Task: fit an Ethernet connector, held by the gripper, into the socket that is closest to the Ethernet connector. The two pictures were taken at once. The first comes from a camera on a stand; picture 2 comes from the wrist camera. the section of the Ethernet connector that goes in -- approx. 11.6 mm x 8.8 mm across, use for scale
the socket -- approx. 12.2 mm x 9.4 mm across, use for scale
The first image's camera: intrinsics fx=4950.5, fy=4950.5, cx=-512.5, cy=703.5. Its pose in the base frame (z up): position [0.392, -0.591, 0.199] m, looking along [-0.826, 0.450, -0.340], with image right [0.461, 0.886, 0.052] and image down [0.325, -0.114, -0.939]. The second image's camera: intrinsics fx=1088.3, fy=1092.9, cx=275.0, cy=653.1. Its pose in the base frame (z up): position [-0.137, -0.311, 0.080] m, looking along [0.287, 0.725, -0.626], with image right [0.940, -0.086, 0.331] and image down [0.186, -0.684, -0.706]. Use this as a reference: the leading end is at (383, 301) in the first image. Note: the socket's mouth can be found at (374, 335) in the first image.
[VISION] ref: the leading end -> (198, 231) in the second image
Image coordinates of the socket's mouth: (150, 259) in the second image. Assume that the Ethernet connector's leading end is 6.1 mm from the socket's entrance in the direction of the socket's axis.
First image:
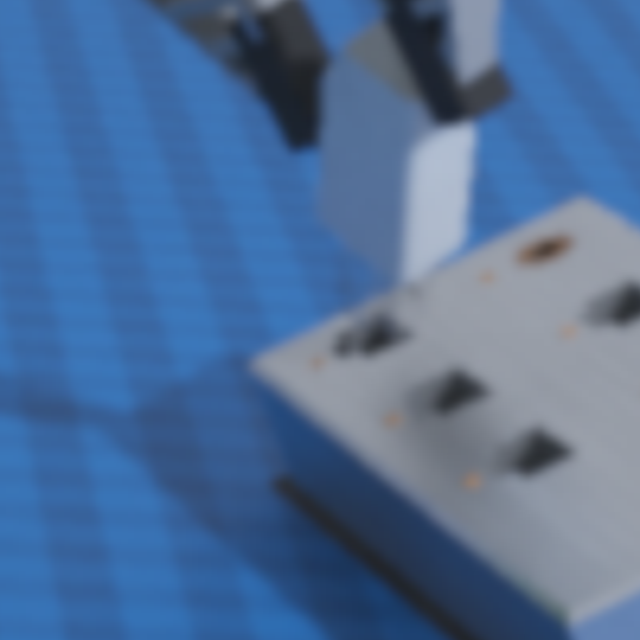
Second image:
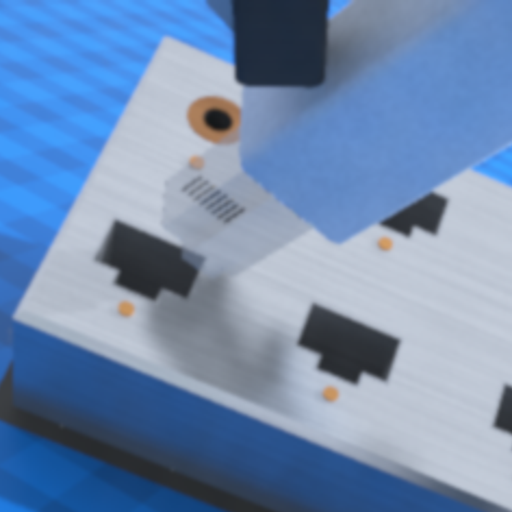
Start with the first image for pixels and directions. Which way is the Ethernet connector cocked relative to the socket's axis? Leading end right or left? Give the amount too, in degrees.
left, 15°
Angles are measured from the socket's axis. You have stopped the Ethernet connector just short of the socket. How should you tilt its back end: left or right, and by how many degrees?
Left, 15°
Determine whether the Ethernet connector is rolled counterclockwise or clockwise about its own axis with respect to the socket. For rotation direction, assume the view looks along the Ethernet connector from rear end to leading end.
counterclockwise
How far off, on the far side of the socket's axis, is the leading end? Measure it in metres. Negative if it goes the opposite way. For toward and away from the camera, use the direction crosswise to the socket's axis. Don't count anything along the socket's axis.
-0.0043
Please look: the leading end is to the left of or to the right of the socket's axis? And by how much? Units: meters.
right, 0.0026 m
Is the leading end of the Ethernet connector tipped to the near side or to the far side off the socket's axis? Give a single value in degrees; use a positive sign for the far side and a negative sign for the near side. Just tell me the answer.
31
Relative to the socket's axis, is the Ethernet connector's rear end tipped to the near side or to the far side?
near side
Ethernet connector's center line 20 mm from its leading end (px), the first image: (390, 206)
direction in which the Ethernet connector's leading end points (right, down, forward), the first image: [0.10, 0.55, 0.83]
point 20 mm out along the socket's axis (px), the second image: (172, 131)
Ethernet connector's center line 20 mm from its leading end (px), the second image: (325, 146)
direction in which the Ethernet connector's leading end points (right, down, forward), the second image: [-0.73, 0.20, 0.65]
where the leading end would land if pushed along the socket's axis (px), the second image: (191, 266)
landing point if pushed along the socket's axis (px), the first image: (397, 340)
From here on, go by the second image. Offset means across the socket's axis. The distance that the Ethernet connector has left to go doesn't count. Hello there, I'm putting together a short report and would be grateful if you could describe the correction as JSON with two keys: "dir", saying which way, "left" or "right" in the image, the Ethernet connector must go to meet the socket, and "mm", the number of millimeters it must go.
{"dir": "left", "mm": 5.0}
